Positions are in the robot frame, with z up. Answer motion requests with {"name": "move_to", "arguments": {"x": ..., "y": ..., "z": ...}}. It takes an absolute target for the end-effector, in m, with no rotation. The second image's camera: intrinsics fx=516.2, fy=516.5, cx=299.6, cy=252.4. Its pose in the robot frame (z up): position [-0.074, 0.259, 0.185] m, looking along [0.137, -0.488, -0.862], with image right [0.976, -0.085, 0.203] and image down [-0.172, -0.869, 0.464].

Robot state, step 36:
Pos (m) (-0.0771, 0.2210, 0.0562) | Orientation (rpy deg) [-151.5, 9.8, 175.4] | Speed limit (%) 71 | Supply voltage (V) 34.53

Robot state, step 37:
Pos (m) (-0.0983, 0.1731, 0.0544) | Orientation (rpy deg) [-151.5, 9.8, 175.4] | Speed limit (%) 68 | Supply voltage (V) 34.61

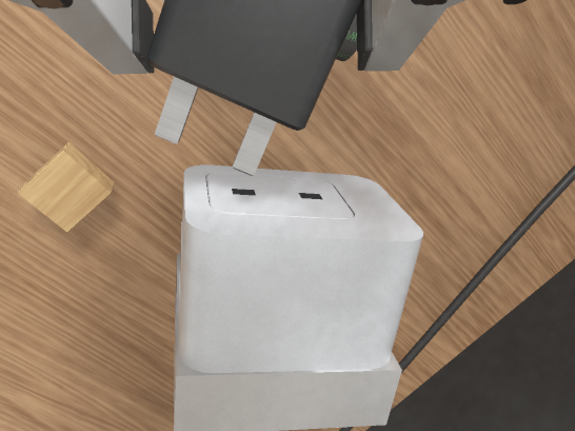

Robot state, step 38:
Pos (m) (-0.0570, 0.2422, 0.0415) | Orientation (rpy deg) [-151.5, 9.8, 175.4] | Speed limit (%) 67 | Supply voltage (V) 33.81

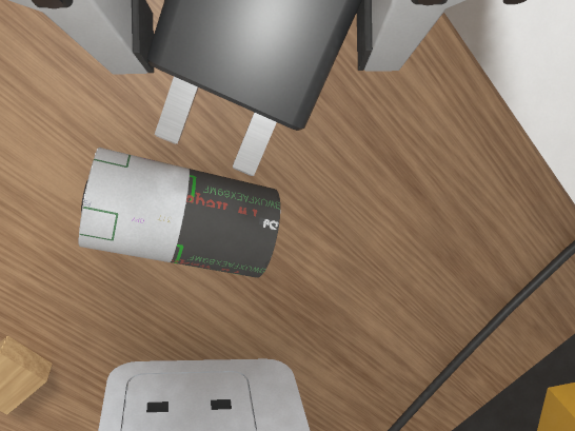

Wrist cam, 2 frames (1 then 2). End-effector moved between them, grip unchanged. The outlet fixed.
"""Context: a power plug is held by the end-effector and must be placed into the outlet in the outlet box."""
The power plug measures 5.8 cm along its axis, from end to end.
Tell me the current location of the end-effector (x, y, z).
(-0.0570, 0.2422, 0.0415)
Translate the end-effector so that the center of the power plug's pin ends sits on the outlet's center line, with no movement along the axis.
{"name": "move_to", "arguments": {"x": -0.0571, "y": 0.2422, "z": 0.0405}}
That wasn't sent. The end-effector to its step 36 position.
{"name": "move_to", "arguments": {"x": -0.0771, "y": 0.2210, "z": 0.0562}}
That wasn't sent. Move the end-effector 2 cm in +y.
{"name": "move_to", "arguments": {"x": -0.0570, "y": 0.2622, "z": 0.0415}}
